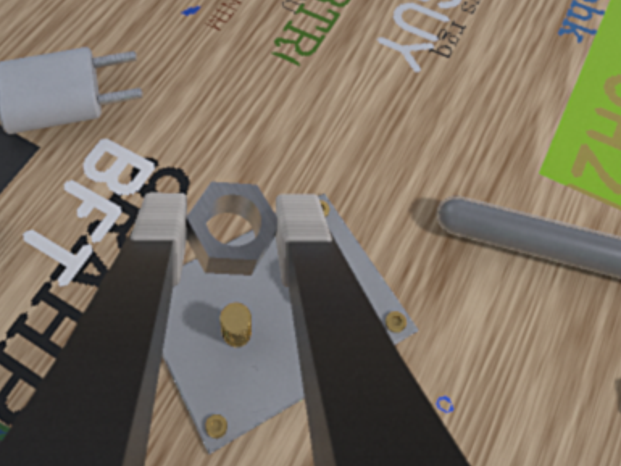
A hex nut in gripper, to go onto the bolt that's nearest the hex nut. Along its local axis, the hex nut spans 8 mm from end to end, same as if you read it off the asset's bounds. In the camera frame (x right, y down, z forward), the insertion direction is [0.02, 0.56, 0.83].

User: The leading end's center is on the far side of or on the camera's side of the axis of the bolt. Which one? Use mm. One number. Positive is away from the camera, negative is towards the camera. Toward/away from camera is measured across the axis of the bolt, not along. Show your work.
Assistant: Leading end at (228, 237), bolt at (235, 317)
Gap along the axis ≈ 84.4 mm
Pushed straight on, it lands at (236, 353)
Its miss has a component of 36.2 px towards the camera
Scale that way ≈ 3.29 px/mm
Offset = 36.2 / 3.29 = 11.0 mm
Answer: -11.0
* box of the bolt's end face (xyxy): [220, 302, 251, 332]
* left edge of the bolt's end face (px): (220, 318)
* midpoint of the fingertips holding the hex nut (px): (231, 215)
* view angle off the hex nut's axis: 25°
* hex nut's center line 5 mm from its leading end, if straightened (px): (228, 226)
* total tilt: 8°
